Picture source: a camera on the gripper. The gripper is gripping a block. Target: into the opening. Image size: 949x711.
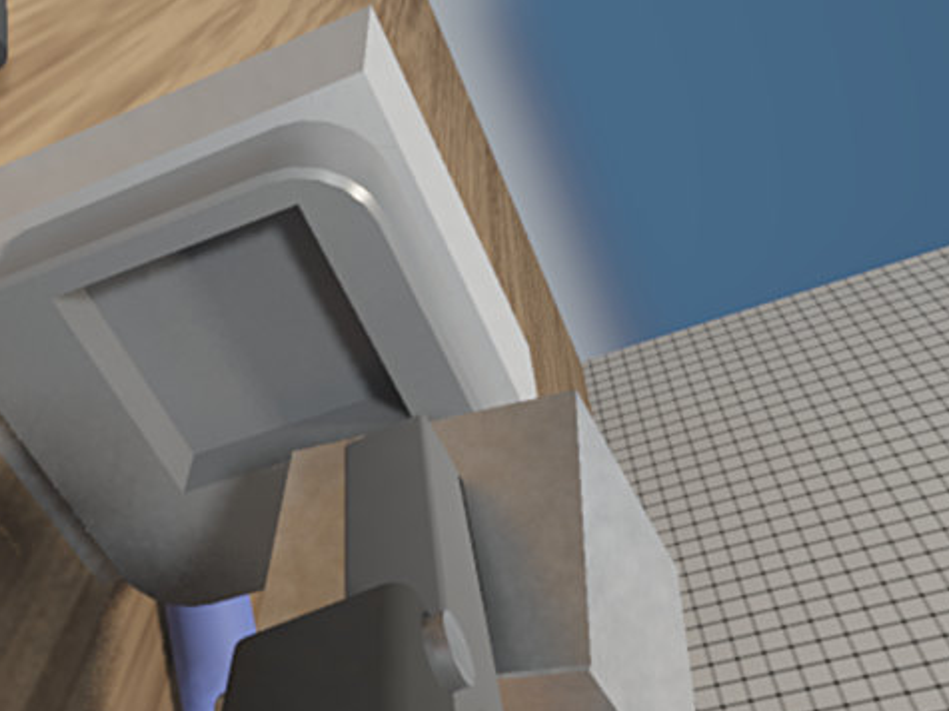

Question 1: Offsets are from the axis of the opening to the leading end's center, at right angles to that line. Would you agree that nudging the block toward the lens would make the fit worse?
No
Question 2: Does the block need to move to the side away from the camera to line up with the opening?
No
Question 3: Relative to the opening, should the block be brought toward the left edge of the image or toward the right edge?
It should be brought toward the left edge.
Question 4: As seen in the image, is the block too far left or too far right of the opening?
Too far right
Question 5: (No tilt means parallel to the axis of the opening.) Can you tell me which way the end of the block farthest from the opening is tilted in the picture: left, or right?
Left
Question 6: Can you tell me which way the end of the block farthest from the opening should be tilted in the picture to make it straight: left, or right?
Right
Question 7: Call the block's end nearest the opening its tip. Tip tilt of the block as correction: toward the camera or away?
As correction, the tip should be tilted 11.8° away from the camera.
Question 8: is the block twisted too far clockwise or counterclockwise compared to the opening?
counterclockwise
